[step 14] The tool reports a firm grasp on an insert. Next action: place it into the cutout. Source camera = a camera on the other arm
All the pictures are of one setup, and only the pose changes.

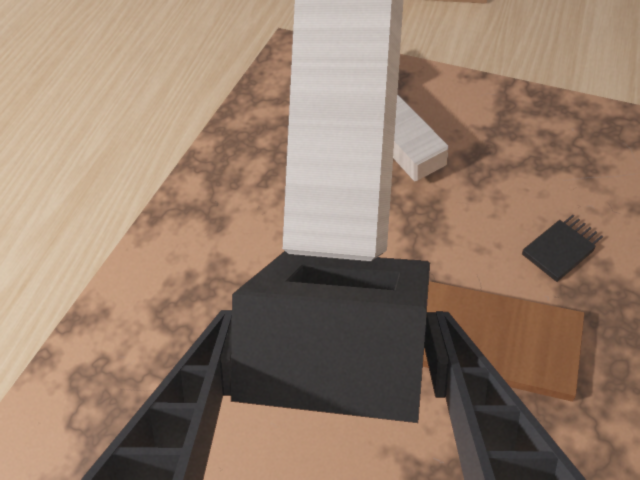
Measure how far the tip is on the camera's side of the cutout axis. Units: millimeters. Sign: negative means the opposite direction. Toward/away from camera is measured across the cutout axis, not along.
-0.3
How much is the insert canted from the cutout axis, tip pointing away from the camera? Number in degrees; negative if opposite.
-5
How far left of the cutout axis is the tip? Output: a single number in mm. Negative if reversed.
2.4

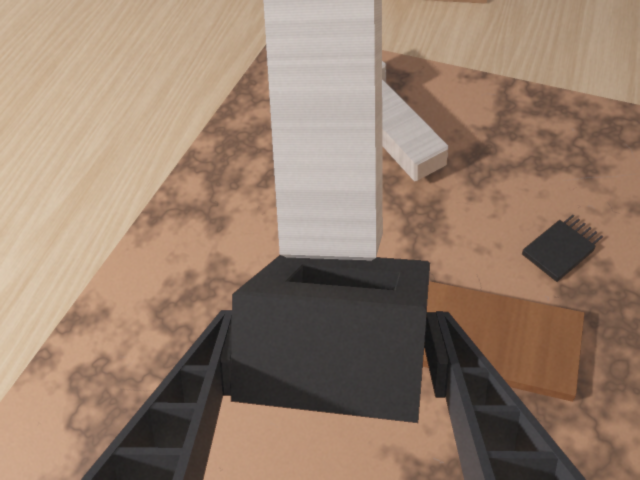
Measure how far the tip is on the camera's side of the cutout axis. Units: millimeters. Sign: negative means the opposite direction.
2.5
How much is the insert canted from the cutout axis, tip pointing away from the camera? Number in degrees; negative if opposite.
10
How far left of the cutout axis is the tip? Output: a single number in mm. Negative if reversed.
3.1

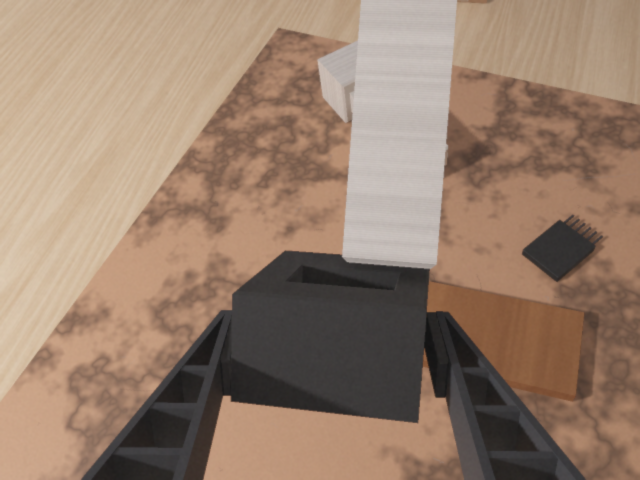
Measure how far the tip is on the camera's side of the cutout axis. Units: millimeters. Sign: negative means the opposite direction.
-3.3
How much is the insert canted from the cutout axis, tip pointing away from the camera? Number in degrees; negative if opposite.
-9
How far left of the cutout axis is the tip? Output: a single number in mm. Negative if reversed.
-10.1

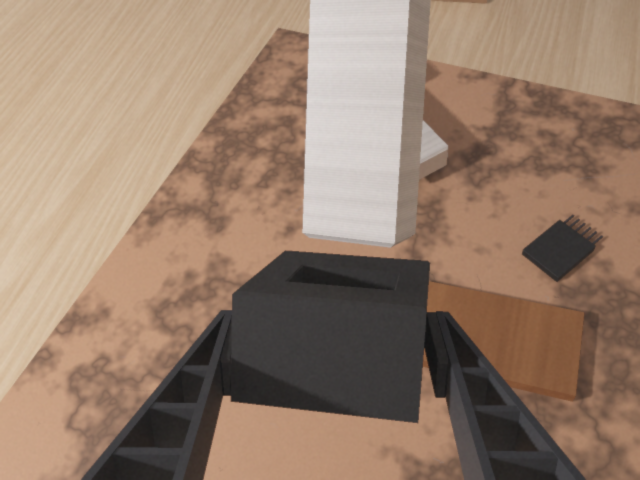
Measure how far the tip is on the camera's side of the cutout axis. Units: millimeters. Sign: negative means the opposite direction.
4.4
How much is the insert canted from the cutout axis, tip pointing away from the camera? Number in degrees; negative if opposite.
0
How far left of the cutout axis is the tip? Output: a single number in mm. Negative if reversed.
-2.8

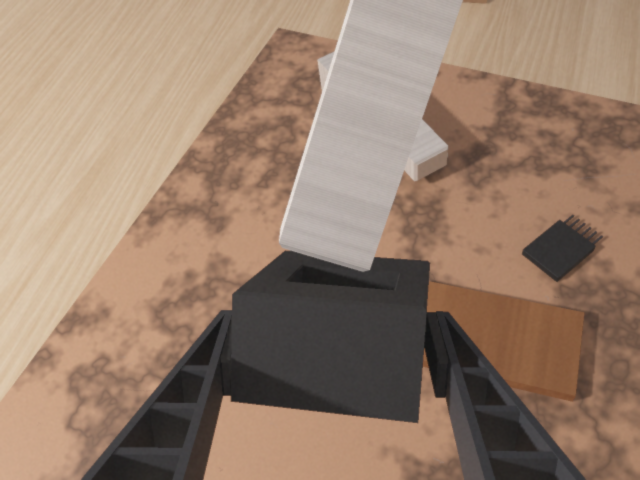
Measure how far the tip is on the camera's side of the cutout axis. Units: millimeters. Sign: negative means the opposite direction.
-1.1
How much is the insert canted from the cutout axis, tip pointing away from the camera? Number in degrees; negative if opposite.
2
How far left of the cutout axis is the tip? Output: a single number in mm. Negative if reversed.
5.6

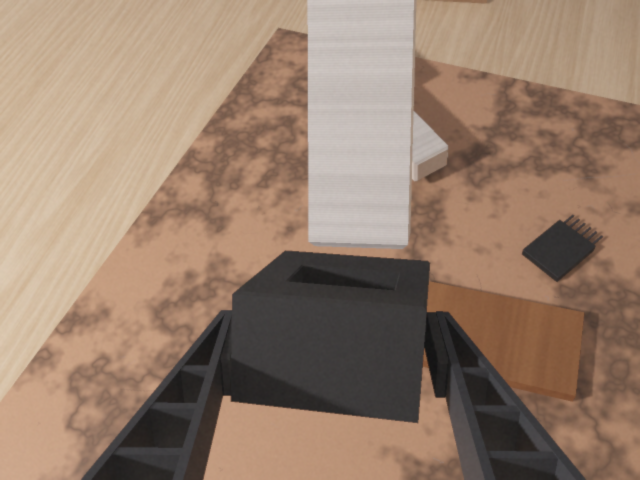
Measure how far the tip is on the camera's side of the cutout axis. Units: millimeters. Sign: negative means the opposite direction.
4.0
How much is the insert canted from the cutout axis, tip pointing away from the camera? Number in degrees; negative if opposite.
1
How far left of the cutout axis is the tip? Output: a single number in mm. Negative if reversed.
-3.2

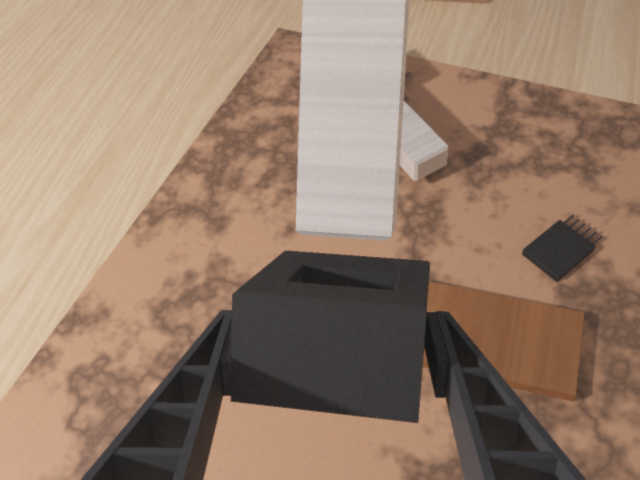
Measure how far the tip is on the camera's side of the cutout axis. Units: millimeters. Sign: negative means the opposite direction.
0.0
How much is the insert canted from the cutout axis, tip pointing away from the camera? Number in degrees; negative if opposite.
0
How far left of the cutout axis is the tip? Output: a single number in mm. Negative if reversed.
0.0

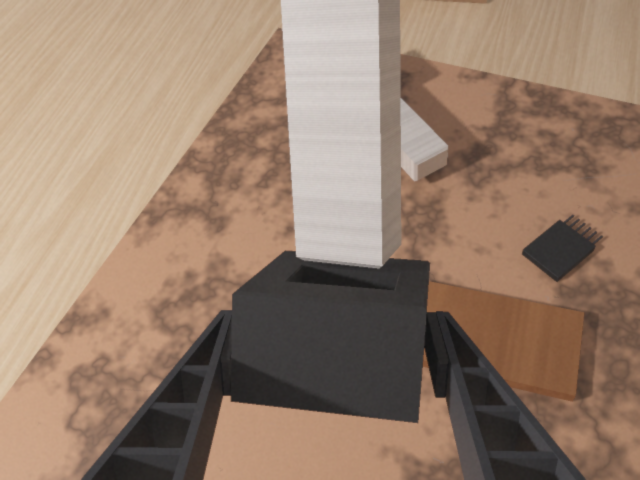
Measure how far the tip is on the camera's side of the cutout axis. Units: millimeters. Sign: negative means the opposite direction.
-5.1
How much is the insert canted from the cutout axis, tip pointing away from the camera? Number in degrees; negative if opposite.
8
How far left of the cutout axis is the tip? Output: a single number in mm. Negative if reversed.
-0.8
